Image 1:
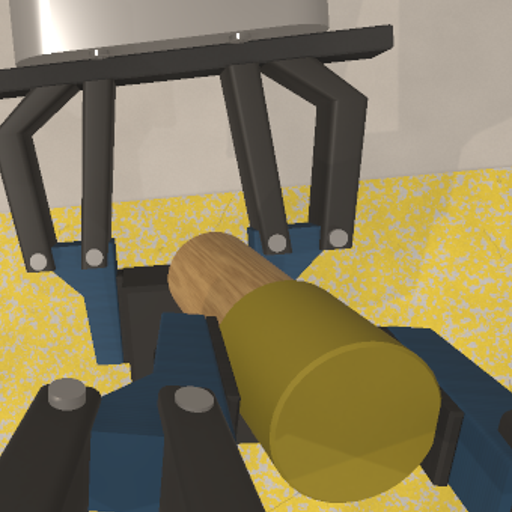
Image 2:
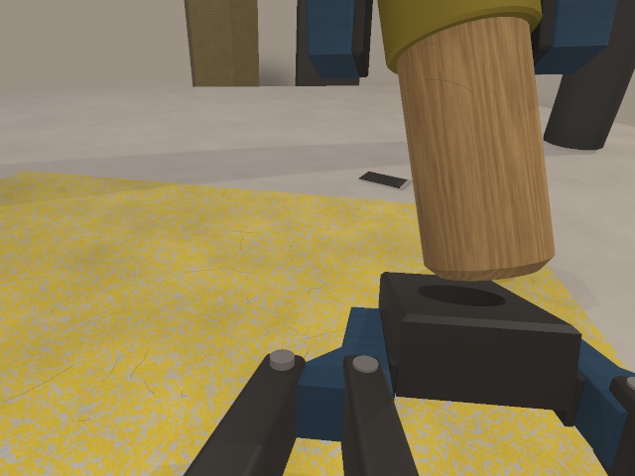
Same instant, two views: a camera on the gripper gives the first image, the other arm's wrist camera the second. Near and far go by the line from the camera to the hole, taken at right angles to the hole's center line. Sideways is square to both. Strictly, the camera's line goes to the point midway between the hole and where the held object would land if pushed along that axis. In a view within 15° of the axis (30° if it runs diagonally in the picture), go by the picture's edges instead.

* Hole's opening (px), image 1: (192, 360)
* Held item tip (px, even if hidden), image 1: (209, 272)
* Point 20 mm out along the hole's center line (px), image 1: (201, 403)
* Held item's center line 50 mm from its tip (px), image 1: (322, 389)
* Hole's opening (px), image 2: (460, 294)
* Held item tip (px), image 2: (486, 269)
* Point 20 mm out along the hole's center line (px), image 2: (467, 212)
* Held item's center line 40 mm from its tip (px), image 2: (456, 27)
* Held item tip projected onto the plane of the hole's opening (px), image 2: (480, 332)
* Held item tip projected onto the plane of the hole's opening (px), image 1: (203, 257)

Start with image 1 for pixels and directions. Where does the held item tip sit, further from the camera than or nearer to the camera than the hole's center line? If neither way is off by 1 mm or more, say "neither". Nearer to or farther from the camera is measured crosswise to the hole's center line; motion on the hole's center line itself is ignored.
Nearer

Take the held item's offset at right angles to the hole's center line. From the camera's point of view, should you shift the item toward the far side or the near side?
The far side

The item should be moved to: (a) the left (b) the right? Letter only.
a

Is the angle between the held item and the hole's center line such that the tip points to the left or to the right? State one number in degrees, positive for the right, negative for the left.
-11.3

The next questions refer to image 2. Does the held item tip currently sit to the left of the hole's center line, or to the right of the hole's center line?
Right
